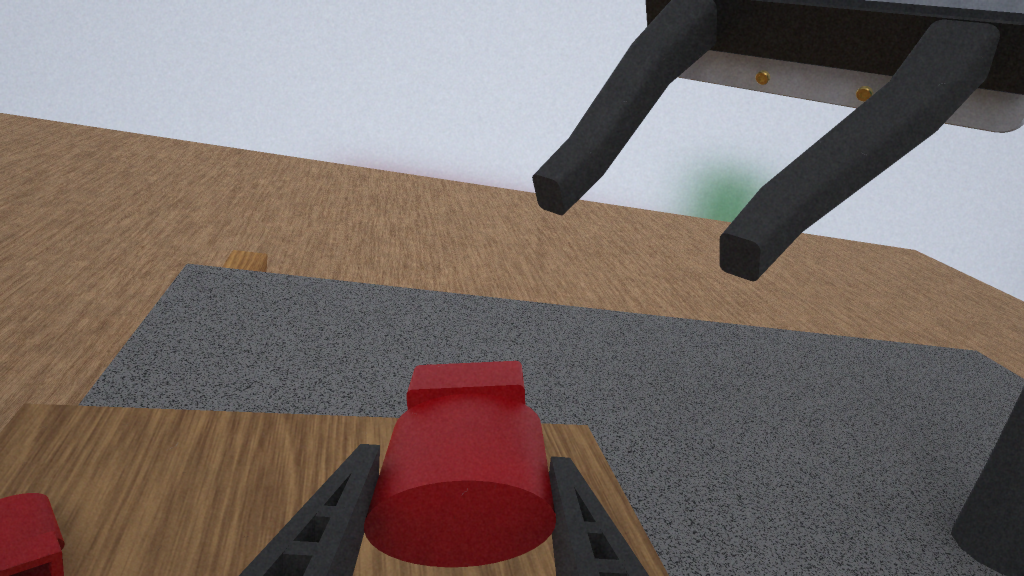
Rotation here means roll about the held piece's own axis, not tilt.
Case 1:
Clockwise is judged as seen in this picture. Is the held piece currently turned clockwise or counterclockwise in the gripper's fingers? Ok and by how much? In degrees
counterclockwise, 7 deg
